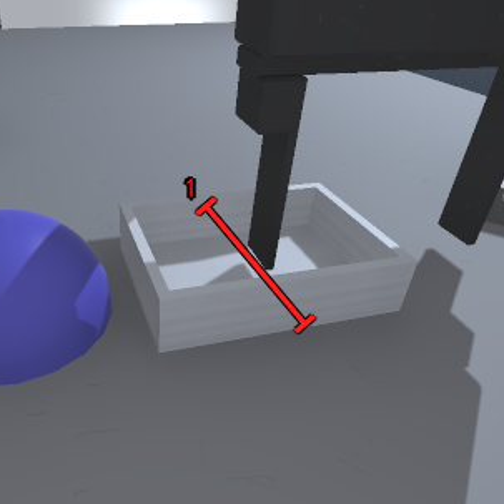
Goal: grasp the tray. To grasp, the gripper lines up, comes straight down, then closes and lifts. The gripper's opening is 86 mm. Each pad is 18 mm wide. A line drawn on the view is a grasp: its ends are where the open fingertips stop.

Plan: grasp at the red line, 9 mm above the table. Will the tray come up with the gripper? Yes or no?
Yes
